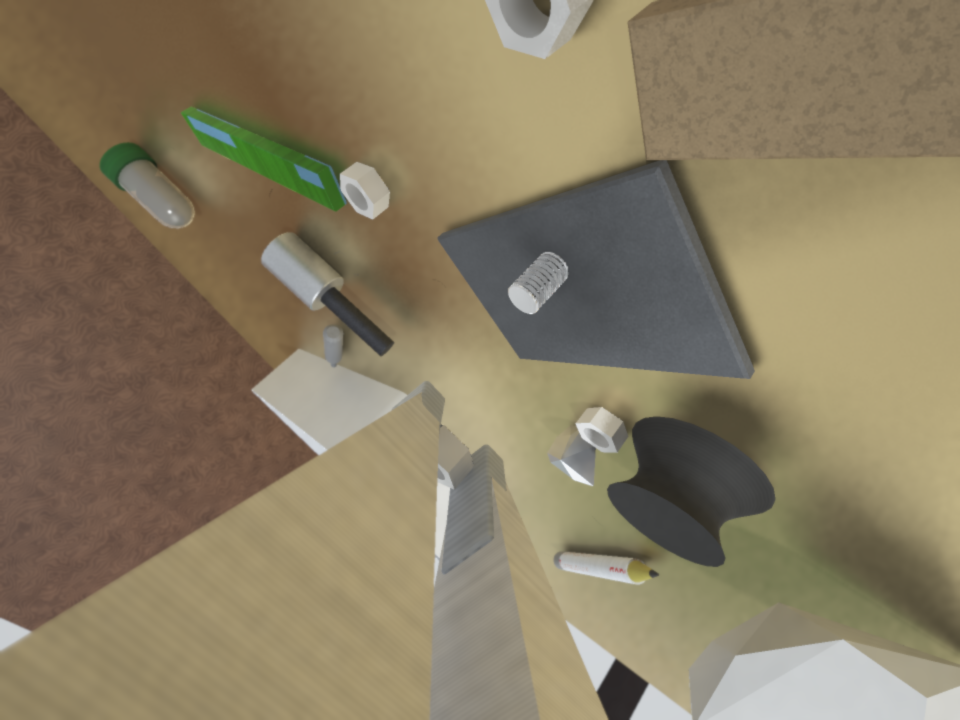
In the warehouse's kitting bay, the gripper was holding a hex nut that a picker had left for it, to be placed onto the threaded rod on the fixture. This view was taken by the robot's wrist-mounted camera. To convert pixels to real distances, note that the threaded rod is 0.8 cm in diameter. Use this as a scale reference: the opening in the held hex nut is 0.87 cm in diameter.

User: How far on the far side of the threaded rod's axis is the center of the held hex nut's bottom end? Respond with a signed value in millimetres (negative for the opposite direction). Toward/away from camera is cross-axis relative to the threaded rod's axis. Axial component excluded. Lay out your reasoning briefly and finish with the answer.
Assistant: Leading end at [450, 442], threaded rod at [521, 300]
Gap along the axis ≈ 28.9 mm
Pushed straight on, it lands at [528, 354]
Its miss has a component of 35.4 px farther from the camera
Scale that way ≈ 2.12 px/mm
Offset = 35.4 / 2.12 = 16.7 mm
So: 16.7
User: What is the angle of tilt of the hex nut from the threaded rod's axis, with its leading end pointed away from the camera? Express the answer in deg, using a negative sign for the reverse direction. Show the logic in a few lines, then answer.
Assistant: If it were straight, the hex nut would be seen about 78° from end-on
It's seen about 73° from end-on
Its rear end leans 78 - 73 = 5° closer to the camera, so its leading end points farther from the camera
So: 5
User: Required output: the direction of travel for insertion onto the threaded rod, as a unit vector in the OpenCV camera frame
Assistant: [0.63, -0.68, 0.37]
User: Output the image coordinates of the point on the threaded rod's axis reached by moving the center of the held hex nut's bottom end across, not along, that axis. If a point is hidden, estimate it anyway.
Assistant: [430, 397]
